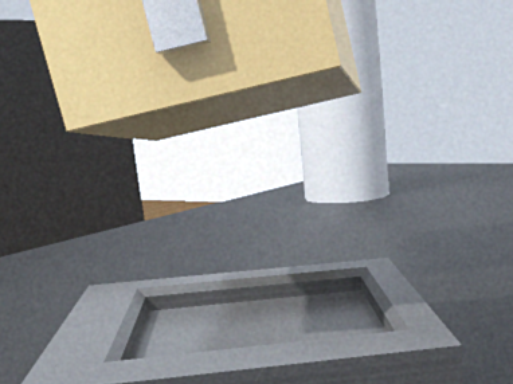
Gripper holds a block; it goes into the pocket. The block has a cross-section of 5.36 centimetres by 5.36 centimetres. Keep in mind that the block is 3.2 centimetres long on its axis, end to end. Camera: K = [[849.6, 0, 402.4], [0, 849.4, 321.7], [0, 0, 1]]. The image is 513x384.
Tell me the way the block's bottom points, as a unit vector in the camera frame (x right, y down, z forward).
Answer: [0.22, 0.96, 0.17]

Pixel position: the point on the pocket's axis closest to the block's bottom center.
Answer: x=236, y=109

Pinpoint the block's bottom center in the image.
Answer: x=234, y=110

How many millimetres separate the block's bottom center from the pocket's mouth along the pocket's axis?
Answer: 44.8 mm

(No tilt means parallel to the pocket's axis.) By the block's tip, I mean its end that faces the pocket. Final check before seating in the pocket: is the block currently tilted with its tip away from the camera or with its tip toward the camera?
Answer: It is tilted with its tip 9° toward the camera.

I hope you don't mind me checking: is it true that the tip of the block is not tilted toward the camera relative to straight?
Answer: No

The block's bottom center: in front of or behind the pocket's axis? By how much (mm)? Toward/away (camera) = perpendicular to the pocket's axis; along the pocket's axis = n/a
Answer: 0.0 mm

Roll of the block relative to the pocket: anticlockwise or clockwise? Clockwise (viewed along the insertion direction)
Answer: clockwise

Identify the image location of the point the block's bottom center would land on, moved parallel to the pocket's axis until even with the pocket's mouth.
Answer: x=255, y=306

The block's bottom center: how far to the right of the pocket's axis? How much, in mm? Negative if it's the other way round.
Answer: -0.5

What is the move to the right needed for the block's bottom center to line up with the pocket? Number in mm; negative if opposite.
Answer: 0.5

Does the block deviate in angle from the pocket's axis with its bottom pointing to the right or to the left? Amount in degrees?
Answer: right, 8°
